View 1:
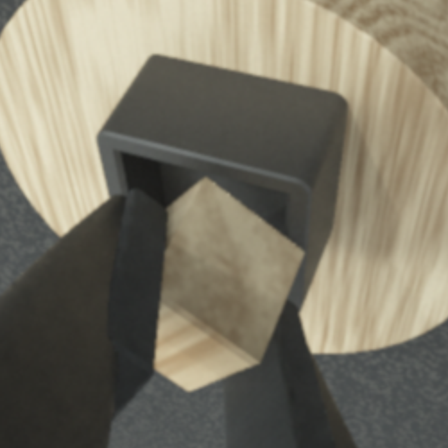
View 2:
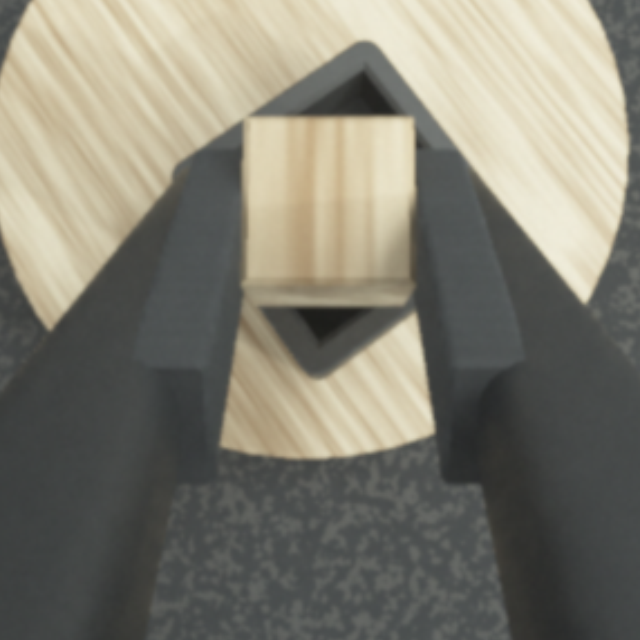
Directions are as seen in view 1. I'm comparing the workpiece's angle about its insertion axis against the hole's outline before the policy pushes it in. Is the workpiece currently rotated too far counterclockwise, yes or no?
No.
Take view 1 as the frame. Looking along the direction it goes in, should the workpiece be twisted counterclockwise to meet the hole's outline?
Yes.
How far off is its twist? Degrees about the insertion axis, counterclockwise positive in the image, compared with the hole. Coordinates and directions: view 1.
-35.9
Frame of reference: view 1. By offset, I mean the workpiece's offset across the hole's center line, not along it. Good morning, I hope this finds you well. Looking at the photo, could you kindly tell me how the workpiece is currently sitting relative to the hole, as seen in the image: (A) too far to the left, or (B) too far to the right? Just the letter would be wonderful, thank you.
B
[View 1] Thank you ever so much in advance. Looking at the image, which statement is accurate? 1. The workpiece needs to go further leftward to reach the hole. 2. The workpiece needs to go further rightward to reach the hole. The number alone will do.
1
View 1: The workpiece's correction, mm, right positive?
-3 mm
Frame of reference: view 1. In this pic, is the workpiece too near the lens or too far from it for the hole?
Too near
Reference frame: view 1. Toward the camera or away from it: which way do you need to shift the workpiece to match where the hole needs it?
Away
